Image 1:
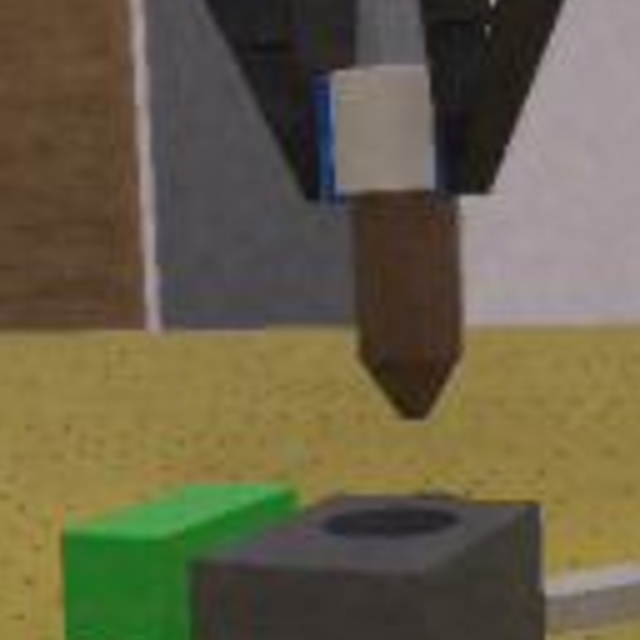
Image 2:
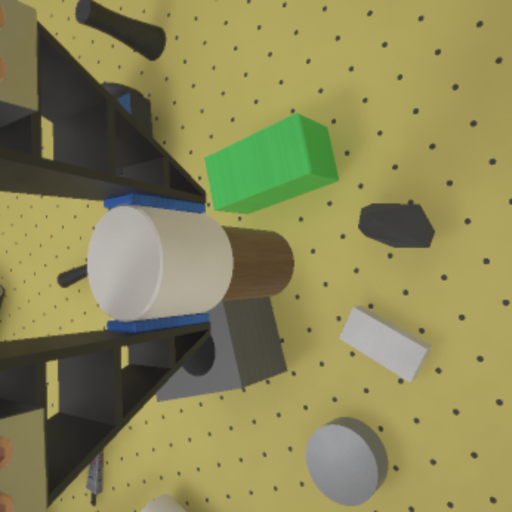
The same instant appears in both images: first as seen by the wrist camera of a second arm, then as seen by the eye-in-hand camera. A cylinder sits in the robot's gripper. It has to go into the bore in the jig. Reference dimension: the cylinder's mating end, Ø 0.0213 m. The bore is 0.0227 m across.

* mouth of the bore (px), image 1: [389, 522]
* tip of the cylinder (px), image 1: [414, 418]
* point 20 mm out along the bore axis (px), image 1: [384, 400]
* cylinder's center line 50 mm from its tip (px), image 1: [400, 168]
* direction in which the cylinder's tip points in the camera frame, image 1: [0.05, 1.00, 0.04]
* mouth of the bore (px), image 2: [195, 349]
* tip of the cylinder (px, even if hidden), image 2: [287, 263]
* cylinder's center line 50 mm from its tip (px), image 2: [183, 263]
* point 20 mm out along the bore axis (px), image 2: [159, 357]
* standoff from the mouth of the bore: 7.4 mm
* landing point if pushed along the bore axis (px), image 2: [298, 263]
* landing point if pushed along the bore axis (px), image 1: [416, 455]

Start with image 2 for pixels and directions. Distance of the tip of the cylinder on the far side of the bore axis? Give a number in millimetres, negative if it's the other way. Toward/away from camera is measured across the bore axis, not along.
-56.3

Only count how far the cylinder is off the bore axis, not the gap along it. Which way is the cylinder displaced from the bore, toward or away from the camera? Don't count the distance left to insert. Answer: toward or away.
toward

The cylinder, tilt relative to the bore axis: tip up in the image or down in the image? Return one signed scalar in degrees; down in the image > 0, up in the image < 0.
1

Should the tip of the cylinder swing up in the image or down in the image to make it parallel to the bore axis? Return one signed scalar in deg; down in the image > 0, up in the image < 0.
-1

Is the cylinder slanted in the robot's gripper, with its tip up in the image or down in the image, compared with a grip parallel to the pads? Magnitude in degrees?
0°

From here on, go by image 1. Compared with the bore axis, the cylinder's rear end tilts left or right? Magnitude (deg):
left, 1°
